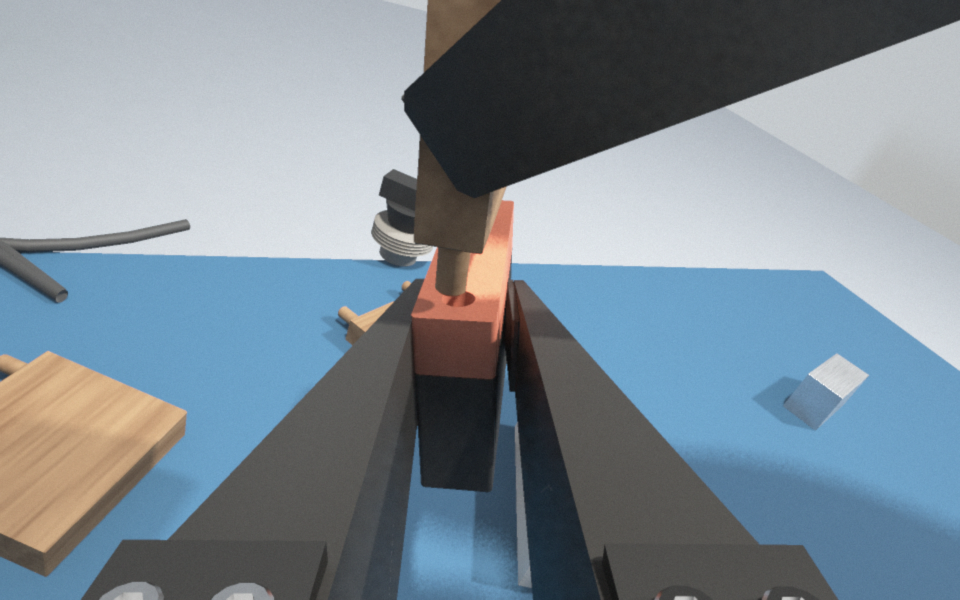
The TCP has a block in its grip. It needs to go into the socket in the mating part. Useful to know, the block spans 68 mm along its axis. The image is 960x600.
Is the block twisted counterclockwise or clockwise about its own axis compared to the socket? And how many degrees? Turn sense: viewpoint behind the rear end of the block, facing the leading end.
3.3° clockwise
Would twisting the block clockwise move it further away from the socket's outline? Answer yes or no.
Yes
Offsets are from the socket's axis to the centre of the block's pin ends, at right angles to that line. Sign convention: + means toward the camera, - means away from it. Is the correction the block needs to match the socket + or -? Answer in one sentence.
The correction is -.
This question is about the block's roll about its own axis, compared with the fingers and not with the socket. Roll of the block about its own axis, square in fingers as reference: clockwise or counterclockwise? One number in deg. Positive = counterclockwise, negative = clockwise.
-2.1
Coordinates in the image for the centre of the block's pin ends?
(471, 240)
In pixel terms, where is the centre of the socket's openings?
(471, 248)
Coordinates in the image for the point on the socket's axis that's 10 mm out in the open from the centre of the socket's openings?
(471, 207)
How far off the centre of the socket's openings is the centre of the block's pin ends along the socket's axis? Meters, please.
0.003 m
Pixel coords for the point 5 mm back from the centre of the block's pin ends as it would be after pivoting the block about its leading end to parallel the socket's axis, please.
(471, 219)
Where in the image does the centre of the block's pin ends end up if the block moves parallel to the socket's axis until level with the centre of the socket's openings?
(471, 252)
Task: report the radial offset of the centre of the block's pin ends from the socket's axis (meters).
0.002
